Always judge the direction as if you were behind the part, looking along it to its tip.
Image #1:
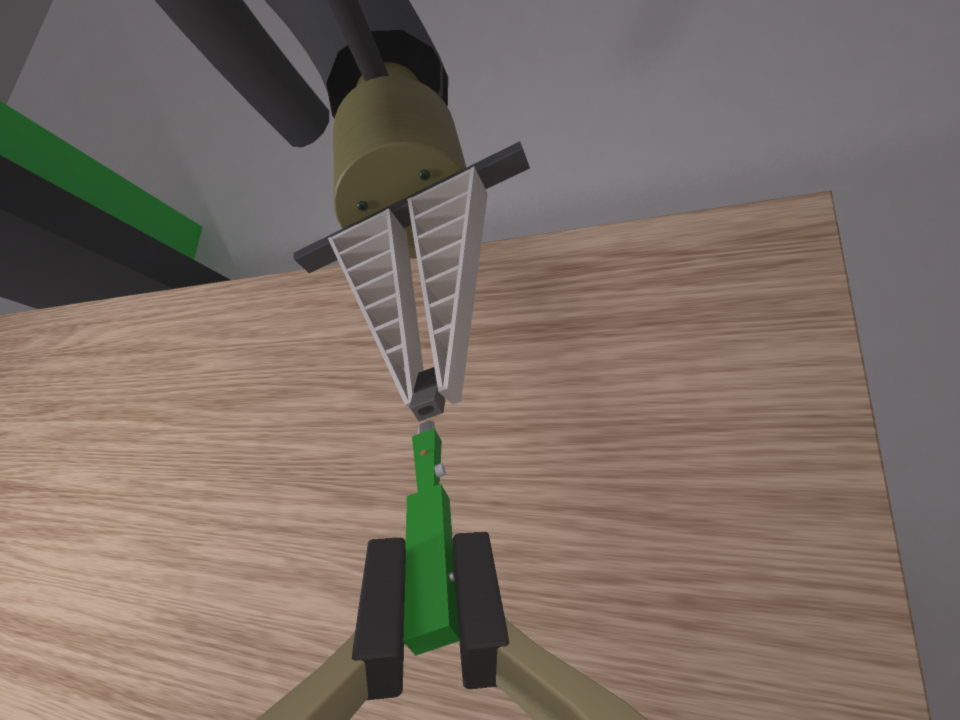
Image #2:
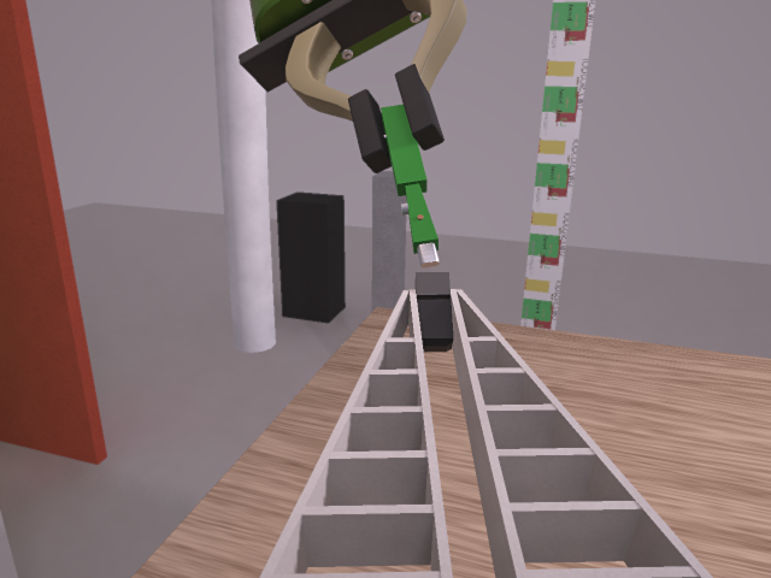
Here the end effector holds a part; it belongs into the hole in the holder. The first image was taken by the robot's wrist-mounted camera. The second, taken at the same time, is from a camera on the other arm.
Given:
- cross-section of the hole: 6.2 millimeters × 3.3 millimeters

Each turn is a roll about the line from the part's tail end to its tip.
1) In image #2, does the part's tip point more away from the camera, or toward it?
Toward

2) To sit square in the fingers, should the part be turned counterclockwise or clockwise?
Clockwise
